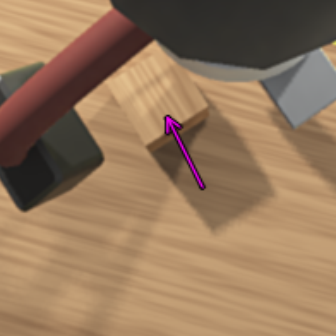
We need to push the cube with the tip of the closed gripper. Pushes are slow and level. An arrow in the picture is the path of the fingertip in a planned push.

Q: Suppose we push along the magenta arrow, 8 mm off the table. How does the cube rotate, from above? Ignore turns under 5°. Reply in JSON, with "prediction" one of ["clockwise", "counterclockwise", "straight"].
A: {"prediction": "straight"}
